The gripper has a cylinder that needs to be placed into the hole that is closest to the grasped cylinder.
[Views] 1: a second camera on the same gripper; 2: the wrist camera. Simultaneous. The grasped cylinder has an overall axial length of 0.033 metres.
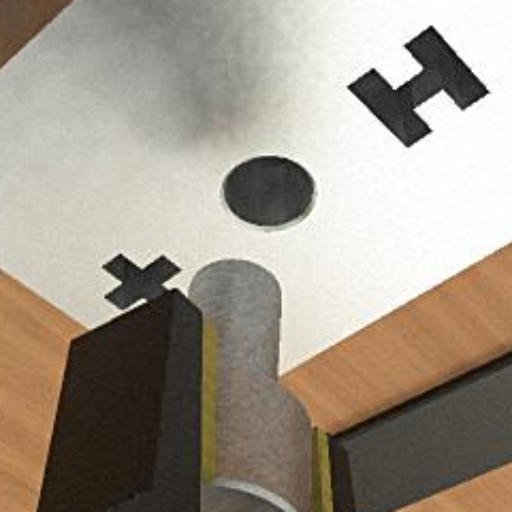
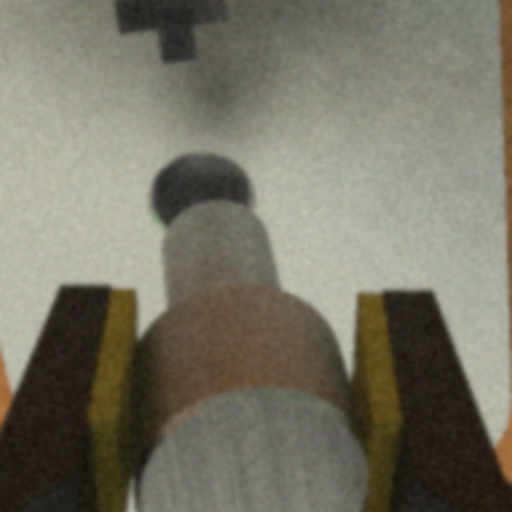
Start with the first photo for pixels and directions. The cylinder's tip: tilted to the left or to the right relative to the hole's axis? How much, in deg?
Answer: right, 2.9°
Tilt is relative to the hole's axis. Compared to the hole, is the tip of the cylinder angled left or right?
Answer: Right.
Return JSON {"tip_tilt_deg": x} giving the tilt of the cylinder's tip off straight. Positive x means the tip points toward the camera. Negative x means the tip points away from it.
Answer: {"tip_tilt_deg": -3.8}
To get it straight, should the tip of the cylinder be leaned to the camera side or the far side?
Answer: Lean it 3.8° to the camera side.
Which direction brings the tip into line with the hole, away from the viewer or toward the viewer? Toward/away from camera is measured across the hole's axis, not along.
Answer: toward
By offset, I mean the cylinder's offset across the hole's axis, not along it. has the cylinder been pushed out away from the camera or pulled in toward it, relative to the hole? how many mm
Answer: pushed out away from the camera, 0.8 mm
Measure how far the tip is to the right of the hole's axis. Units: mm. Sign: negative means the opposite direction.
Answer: -3.8
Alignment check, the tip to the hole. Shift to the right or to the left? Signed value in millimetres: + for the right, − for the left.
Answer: 3.8
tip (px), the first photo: [235, 295]
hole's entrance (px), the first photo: [268, 195]
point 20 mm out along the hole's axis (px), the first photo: [270, 317]
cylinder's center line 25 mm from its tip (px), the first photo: [219, 471]
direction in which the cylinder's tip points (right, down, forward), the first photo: [0.07, -0.72, 0.69]
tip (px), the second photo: [216, 248]
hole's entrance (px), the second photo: [202, 201]
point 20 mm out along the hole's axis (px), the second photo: [199, 306]
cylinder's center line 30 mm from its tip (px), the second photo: [250, 459]
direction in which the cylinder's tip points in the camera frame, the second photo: [-0.11, -0.47, 0.88]
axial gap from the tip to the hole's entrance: 15.8 mm
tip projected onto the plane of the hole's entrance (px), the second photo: [216, 170]
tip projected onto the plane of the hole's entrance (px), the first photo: [236, 200]
